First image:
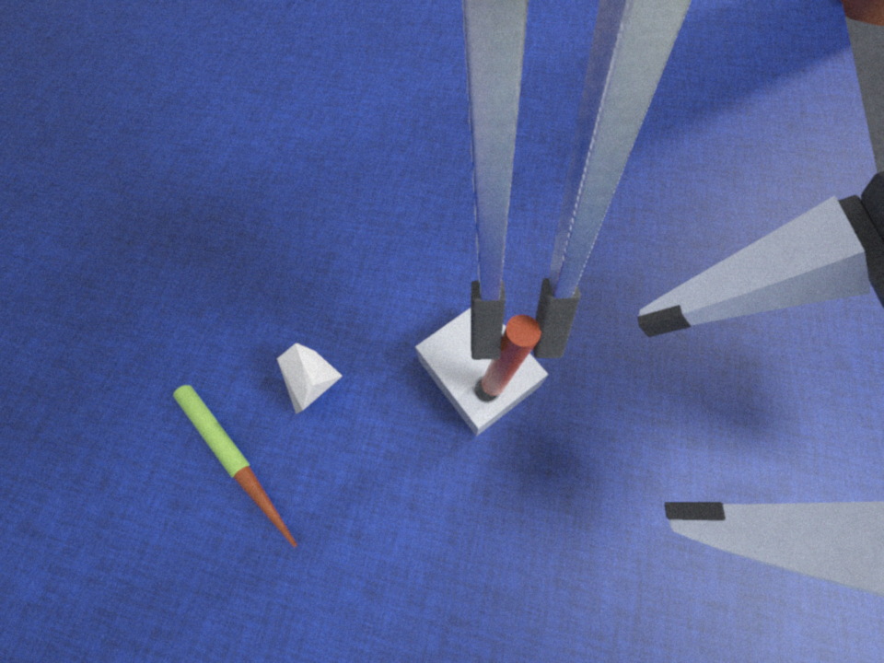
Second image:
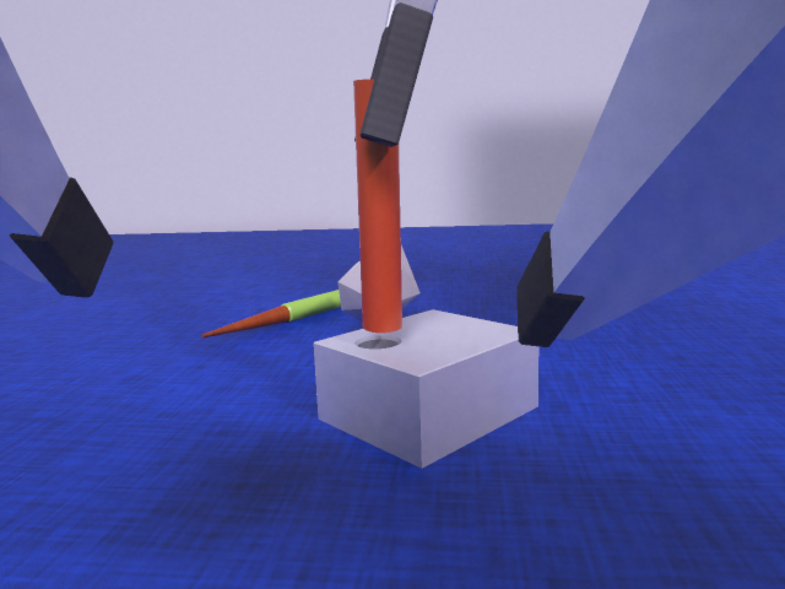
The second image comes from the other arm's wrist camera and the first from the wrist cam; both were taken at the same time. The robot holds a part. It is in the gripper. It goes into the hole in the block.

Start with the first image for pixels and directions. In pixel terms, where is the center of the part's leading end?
[493, 383]
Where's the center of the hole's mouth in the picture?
[486, 389]
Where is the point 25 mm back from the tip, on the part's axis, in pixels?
[503, 366]
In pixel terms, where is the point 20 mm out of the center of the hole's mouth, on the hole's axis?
[489, 377]
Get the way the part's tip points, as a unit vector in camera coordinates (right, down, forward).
[-0.02, 0.39, 0.92]
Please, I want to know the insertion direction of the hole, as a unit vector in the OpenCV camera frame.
[0.05, 0.39, 0.92]
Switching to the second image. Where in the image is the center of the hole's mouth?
[378, 341]
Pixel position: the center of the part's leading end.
[382, 326]
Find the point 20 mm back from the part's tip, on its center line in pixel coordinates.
[380, 252]
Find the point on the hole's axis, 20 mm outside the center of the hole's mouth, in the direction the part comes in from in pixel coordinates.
[375, 269]
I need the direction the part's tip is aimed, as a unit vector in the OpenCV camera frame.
[0.02, 0.97, 0.26]
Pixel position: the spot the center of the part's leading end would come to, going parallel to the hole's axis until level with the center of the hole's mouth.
[383, 344]
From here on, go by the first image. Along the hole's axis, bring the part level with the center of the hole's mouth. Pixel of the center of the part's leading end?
[492, 386]
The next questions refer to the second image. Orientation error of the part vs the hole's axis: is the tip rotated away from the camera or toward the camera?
away
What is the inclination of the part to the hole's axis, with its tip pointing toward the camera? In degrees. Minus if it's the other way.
-4
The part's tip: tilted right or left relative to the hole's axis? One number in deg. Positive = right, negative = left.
-1
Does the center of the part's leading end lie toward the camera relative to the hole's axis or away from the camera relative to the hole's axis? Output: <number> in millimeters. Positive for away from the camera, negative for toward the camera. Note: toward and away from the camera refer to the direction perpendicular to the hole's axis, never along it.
-2.8
